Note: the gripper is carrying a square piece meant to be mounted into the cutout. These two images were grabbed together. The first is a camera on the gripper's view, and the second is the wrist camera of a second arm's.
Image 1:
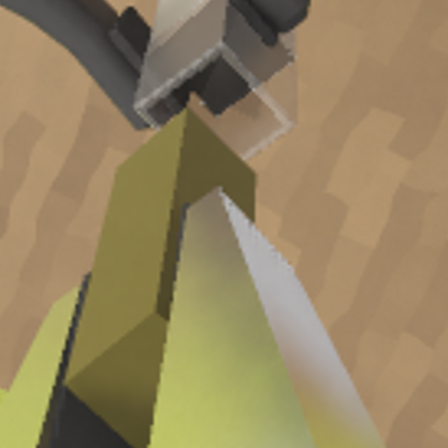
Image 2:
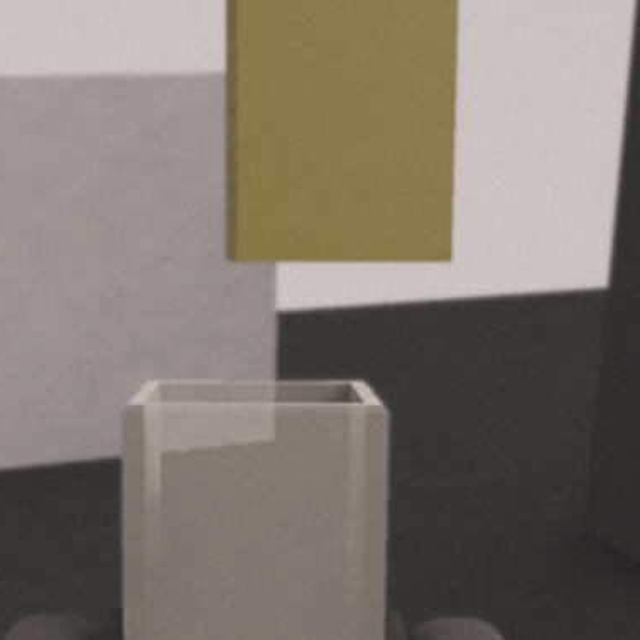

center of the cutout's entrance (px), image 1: (214, 117)
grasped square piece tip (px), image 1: (186, 170)
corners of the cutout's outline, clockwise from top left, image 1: (145, 109), (221, 54), (284, 125), (208, 179)
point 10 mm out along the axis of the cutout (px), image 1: (211, 150)
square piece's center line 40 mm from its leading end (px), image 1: (161, 344)
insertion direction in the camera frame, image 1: [0.10, -0.31, 0.95]
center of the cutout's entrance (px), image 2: (255, 392)
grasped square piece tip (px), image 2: (331, 261)
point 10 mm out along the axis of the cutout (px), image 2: (256, 243)
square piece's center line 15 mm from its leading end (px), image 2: (334, 31)
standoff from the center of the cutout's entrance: 9 mm
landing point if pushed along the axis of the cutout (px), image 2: (329, 391)
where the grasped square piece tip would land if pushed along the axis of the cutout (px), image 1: (190, 140)

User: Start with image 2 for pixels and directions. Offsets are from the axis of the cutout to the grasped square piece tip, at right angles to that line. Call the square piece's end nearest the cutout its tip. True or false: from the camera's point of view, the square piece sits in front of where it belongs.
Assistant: False

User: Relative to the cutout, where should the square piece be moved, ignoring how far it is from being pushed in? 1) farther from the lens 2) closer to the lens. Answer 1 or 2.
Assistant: 2

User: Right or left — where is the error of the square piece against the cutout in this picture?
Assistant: Right

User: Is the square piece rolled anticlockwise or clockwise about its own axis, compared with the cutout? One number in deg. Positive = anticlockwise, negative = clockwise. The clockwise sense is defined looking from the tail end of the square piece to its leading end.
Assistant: 4

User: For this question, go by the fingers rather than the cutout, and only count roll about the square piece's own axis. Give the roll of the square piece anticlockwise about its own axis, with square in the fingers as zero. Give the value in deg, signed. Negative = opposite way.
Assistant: 4
